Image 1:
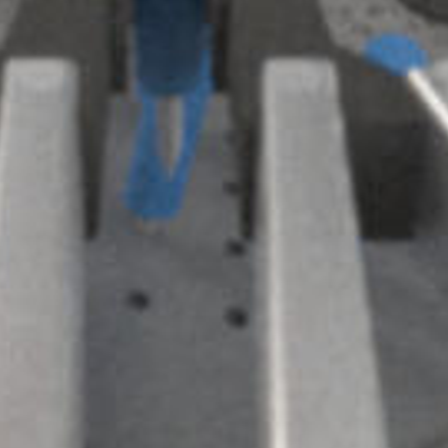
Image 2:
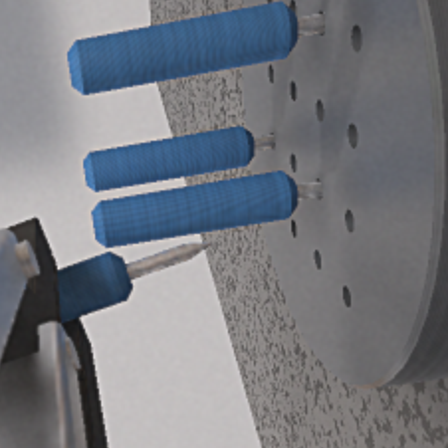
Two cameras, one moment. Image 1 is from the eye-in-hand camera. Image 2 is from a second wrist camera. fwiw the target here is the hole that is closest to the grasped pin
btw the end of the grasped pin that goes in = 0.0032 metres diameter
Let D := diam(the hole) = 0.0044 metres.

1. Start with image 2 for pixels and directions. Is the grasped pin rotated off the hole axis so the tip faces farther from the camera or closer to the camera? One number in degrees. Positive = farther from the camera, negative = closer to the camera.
-4.0
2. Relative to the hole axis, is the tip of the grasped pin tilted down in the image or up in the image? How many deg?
10.6° up
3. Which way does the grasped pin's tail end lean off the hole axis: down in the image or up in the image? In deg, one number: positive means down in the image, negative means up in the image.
10.6
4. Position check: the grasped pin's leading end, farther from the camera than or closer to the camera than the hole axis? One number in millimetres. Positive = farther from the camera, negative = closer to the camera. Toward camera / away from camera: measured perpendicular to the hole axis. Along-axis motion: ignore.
-0.1
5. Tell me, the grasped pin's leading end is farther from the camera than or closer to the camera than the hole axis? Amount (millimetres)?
0.1 mm closer
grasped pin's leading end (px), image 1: [169, 177]
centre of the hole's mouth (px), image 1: [138, 299]
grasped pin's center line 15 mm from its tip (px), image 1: [169, 95]
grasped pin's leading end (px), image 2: [212, 242]
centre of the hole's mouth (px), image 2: [349, 221]
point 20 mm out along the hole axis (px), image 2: [240, 238]
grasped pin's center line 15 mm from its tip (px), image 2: [136, 269]
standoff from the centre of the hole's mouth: 25.3 mm
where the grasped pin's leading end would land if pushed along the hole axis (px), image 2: [349, 220]
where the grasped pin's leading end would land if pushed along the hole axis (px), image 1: [138, 299]
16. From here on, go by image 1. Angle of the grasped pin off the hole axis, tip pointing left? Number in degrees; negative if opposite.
-11.0
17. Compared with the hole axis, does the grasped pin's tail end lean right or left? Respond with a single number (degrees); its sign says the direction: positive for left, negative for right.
11.0
